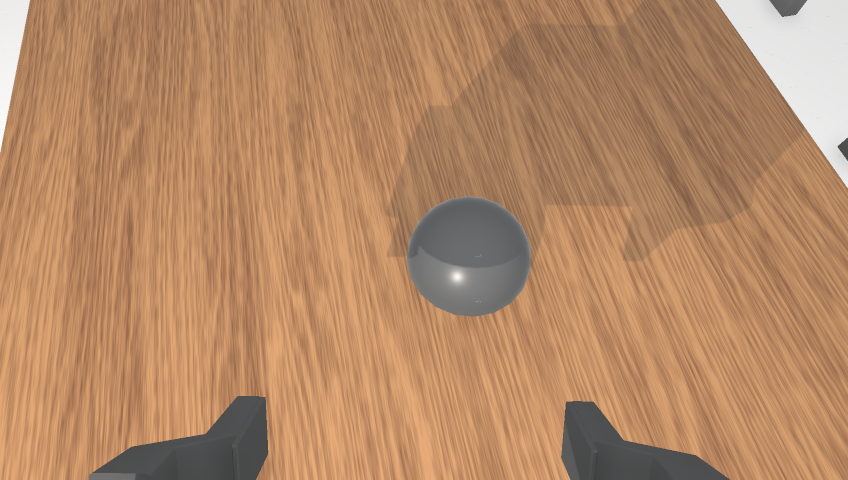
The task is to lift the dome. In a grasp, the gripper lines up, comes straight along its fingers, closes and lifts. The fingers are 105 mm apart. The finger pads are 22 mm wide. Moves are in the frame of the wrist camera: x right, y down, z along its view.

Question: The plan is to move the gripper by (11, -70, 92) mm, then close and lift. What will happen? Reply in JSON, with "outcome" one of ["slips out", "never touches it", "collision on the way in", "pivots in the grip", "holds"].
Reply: {"outcome": "holds"}

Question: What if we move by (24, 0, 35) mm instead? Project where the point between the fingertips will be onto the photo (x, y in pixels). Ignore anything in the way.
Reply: (474, 397)

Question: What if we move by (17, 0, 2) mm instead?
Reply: (462, 425)

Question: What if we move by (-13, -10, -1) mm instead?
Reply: (379, 399)

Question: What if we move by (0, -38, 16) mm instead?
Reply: (416, 313)
